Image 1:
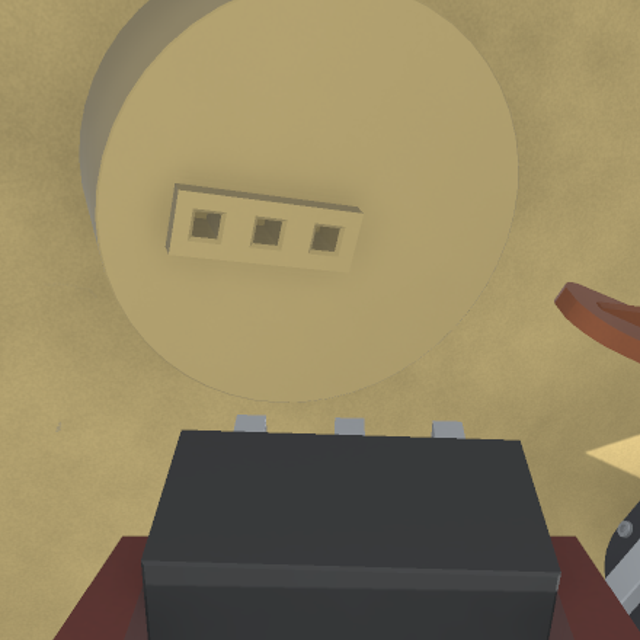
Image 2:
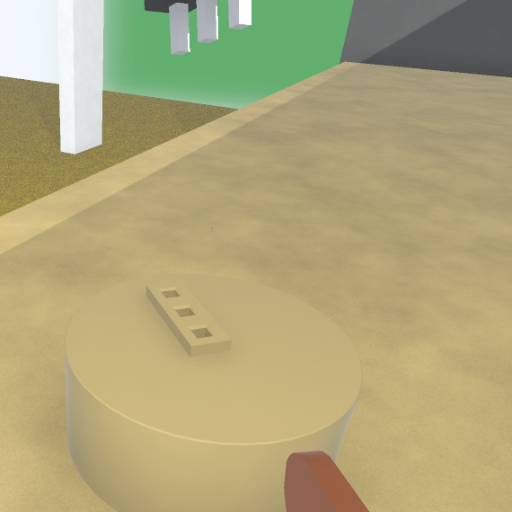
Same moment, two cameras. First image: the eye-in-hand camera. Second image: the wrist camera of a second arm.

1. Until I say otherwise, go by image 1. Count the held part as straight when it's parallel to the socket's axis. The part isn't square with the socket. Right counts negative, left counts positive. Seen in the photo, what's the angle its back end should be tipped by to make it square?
-18°

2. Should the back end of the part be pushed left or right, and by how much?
Right, 18°

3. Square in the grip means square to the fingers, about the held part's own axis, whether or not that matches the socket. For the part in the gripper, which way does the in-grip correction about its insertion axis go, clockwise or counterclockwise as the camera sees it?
counterclockwise

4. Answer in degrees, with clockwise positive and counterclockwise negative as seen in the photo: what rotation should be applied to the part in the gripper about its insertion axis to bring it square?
-2°

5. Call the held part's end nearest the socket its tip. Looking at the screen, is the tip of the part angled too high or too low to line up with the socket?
Too low

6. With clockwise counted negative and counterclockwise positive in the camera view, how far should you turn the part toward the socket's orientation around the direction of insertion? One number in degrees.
-11°

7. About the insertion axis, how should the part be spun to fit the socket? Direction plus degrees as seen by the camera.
CW 11°

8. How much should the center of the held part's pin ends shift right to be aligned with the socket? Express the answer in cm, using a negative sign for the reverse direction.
0.81

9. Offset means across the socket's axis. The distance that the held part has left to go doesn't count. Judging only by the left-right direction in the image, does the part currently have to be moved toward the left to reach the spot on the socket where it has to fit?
No

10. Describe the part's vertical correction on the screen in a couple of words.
Move it down

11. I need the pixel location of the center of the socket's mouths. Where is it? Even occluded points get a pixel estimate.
[268, 233]

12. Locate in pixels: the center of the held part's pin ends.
[349, 430]

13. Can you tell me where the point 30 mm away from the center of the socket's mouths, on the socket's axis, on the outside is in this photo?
[313, 300]

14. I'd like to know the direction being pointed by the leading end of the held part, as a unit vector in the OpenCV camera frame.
[0.00, -0.48, 0.88]

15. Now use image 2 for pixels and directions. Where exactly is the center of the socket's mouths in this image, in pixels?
[185, 310]

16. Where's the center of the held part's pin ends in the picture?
[208, 40]

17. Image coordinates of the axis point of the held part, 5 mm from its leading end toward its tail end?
[207, 18]

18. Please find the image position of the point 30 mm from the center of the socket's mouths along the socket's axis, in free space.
[196, 218]

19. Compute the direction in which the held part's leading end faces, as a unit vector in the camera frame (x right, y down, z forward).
[0.07, 0.97, 0.25]

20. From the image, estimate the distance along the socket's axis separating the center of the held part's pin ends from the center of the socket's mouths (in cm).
7.33 cm

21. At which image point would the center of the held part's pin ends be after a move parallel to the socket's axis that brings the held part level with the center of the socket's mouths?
[180, 296]

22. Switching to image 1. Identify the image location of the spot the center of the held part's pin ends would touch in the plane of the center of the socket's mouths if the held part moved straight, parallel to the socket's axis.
[225, 218]

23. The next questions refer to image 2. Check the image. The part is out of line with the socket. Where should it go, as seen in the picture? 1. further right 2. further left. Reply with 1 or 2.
1
